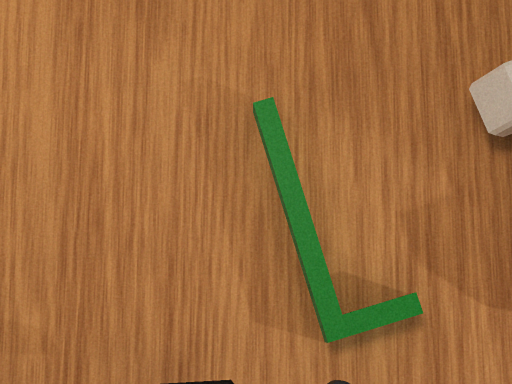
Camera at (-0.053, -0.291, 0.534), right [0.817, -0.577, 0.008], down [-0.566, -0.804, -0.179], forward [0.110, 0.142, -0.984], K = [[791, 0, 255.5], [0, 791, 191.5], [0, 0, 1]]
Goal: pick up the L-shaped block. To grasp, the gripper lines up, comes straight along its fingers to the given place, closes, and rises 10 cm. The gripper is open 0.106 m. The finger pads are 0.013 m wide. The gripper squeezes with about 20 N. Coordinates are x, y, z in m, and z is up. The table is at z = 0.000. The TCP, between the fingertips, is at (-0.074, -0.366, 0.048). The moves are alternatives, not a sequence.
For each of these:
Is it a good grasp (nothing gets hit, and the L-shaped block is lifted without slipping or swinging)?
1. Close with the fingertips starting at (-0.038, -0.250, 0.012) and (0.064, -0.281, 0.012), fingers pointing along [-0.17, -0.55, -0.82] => Yes.
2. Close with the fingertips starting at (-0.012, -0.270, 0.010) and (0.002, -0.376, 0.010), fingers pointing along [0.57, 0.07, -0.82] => No.
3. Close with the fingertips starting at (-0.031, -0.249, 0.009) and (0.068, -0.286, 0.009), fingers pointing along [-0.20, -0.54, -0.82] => Yes.
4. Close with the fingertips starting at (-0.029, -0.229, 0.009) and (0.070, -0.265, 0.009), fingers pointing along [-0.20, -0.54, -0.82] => Yes.
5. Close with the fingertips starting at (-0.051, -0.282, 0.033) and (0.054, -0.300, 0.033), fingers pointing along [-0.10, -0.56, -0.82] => No.
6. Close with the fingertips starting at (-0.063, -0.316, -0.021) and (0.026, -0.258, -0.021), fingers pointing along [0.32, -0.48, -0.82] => No.
